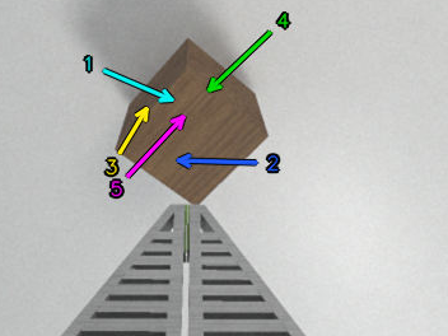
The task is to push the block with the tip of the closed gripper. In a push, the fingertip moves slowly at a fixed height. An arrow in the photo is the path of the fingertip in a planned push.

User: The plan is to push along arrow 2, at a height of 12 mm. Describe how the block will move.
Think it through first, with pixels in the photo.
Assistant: The push goes from (255, 162) to (179, 160).
In the photo, it goes mostly left.
The center of mass is at (191, 118). Projected to the push's height, it's at (191, 106).
The push's line passes below the center of mass.
Pushing left, below the center of mass, turns it clockwise.
Answer: It slides, and turns clockwise by about 30° (seen from above).
